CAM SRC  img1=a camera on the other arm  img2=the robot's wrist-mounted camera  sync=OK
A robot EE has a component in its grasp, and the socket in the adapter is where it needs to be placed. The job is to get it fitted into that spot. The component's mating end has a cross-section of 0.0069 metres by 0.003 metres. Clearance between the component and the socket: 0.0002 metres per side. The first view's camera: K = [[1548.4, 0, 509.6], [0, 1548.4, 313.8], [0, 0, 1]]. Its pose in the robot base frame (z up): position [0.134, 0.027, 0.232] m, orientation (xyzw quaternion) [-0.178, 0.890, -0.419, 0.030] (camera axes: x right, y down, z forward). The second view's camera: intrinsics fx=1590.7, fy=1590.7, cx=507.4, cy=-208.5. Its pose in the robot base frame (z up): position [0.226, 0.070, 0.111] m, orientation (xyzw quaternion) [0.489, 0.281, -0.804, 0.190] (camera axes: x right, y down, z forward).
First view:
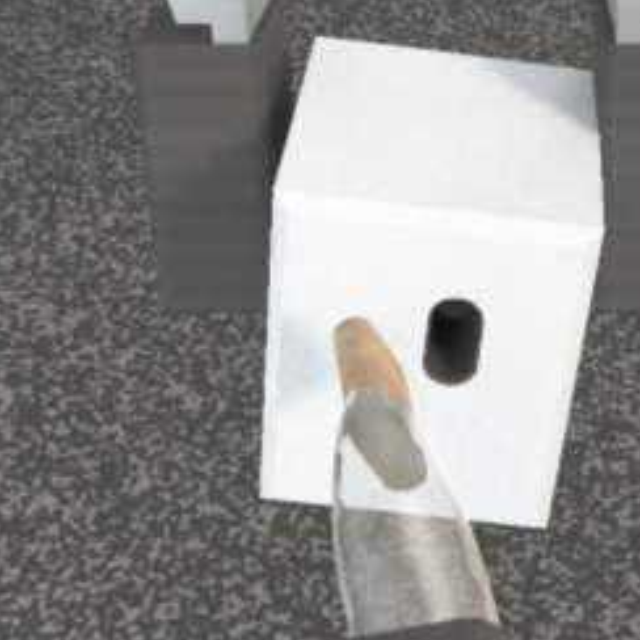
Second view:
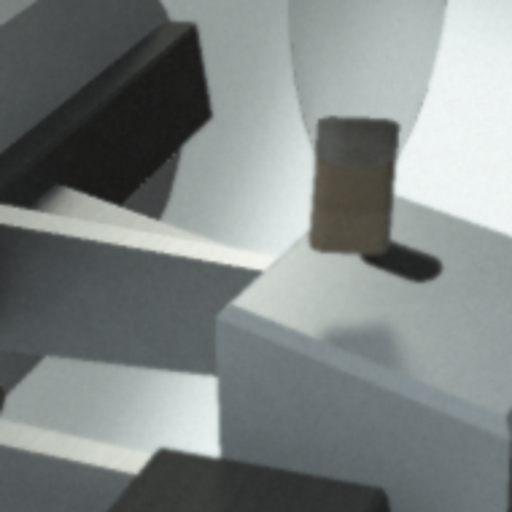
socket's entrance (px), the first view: (453, 342)
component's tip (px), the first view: (367, 352)
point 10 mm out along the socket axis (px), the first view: (445, 434)
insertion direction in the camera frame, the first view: [0.02, -0.58, 0.81]
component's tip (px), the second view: (348, 246)
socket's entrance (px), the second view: (400, 260)
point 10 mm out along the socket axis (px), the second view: (402, 164)
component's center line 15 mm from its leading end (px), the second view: (362, 77)
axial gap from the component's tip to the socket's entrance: 4.5 mm
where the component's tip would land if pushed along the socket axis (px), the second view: (348, 290)
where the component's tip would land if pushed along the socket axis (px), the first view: (373, 313)
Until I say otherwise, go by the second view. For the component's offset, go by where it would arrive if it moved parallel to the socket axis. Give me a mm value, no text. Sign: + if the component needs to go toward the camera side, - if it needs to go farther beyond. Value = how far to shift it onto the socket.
-4.0
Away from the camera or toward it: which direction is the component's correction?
Away from the camera.
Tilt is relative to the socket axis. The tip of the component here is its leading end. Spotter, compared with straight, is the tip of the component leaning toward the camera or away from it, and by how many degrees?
Toward the camera, 11.9°
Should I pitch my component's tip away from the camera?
Yes.
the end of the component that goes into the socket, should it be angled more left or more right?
right
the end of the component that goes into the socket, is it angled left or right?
left
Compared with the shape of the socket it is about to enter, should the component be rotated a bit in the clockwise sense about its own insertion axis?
Yes
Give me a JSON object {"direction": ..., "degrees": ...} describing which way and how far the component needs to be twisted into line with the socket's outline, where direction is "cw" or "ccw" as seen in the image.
{"direction": "cw", "degrees": 33.5}
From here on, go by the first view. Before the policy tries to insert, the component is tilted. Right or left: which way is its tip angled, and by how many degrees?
Left, 12.1 degrees
